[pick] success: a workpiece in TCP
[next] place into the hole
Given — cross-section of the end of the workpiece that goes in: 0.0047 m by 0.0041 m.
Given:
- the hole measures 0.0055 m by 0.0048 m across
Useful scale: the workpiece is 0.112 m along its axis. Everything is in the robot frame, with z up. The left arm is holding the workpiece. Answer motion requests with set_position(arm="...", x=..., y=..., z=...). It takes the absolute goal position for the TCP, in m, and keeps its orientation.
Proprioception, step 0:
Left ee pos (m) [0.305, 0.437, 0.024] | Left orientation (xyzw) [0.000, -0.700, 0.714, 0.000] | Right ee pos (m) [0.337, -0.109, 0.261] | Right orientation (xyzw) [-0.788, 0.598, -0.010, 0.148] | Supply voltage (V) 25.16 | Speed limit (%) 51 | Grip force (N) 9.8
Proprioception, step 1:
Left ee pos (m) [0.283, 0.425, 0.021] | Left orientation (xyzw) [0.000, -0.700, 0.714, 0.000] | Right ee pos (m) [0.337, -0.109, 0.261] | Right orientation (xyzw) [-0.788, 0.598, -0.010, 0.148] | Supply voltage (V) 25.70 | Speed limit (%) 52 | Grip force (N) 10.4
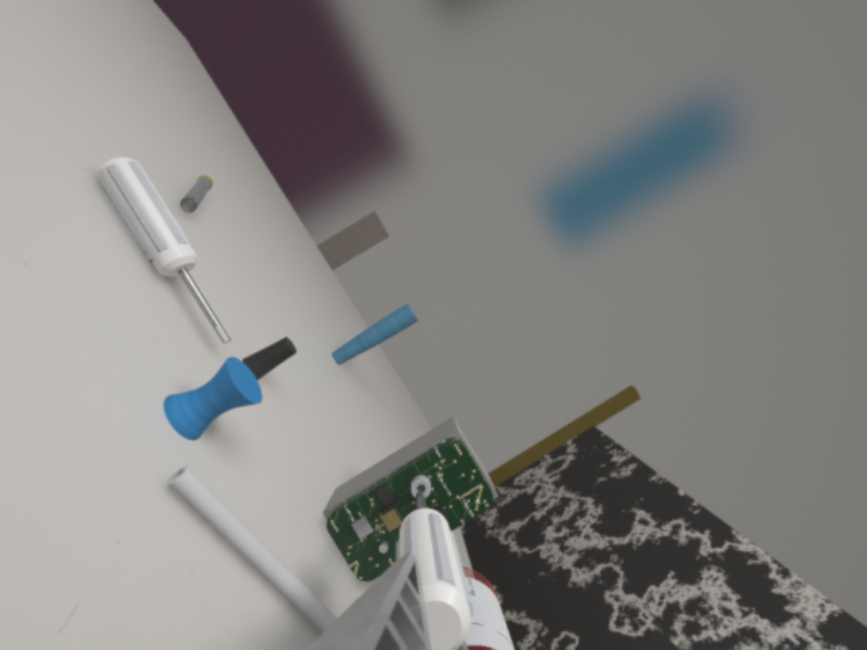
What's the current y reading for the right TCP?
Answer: -0.109 m
